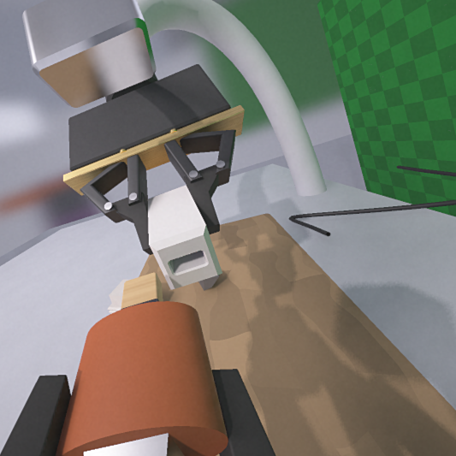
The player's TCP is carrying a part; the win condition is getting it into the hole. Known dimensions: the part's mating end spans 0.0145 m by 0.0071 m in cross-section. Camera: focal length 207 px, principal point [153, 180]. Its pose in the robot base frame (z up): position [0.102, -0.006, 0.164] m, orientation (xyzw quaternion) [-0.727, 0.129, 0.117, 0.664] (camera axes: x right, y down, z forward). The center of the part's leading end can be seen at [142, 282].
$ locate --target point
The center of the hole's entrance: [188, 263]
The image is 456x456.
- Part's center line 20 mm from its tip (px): [141, 332]
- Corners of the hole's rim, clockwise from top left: [168, 262], [202, 250], [207, 264], [174, 275]
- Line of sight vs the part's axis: 47°
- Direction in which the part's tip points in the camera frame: [-0.03, -0.35, 0.93]
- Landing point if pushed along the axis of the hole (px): [143, 277]
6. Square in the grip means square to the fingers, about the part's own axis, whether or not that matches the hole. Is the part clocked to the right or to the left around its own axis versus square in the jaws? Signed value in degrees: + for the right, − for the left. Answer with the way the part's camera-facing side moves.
-20
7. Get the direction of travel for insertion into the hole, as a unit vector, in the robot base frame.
[0.08, 0.96, 0.26]
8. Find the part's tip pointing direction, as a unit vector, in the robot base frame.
[0.10, 0.96, 0.26]
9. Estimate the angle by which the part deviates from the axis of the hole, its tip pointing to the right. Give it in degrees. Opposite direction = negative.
1
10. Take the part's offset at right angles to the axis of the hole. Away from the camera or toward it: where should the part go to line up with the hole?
Toward it
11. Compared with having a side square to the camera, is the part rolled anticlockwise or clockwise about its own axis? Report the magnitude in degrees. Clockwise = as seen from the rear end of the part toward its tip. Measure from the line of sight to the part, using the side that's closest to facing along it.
23° anticlockwise
